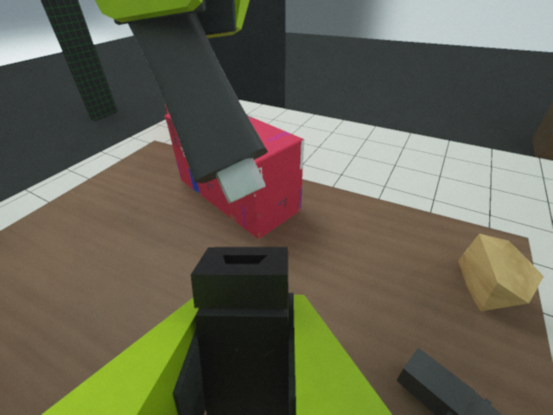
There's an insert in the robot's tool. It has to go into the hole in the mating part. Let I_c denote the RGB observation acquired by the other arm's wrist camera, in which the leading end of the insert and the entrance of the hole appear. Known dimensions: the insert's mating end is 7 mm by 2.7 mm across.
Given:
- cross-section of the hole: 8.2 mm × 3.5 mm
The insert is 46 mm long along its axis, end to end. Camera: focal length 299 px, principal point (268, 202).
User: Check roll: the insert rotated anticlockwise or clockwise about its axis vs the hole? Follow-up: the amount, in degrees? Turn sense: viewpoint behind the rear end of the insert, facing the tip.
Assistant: 3 degrees anticlockwise
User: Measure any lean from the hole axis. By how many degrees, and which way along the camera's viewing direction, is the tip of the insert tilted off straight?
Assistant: 17° toward the camera
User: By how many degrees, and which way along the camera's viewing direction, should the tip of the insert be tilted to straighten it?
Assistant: 17° away from the camera
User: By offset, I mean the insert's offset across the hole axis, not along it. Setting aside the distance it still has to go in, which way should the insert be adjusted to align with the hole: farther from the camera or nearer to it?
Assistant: Farther
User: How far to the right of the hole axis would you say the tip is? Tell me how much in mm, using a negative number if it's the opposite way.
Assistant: 1.1
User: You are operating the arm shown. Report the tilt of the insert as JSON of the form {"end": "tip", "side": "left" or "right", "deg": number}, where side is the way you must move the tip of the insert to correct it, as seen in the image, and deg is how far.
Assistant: {"end": "tip", "side": "left", "deg": 22}
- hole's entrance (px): (243, 259)
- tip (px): (246, 195)
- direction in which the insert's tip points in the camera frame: [0.43, 0.91, 0.01]
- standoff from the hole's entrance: 11.8 mm
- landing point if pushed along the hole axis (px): (249, 261)
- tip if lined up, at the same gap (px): (239, 194)
